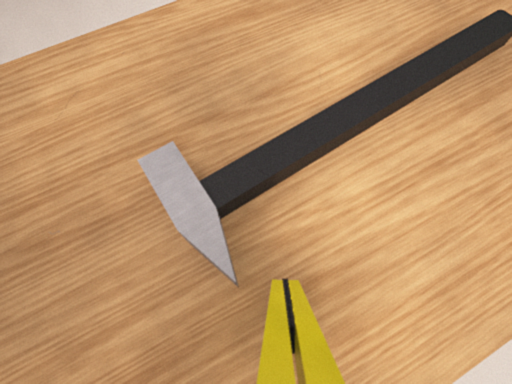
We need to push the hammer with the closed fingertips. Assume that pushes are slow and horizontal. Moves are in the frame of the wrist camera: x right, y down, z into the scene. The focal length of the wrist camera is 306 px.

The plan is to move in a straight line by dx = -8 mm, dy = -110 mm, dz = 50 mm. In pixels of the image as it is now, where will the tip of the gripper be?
(264, 89)

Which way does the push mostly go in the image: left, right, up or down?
up

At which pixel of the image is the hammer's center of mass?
(223, 186)

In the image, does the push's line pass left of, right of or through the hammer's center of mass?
Right of it

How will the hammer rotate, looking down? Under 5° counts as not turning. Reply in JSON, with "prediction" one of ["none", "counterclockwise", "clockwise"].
{"prediction": "counterclockwise"}
